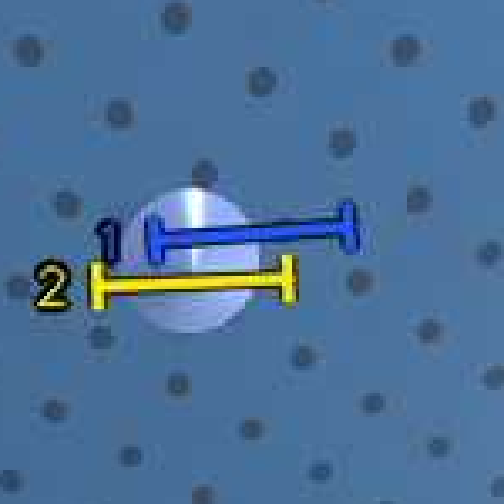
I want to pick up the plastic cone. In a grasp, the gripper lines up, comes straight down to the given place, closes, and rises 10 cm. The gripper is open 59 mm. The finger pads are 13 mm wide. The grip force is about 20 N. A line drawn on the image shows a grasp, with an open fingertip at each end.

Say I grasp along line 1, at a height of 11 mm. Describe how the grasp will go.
A finger catches its edge, and pushes it aside.
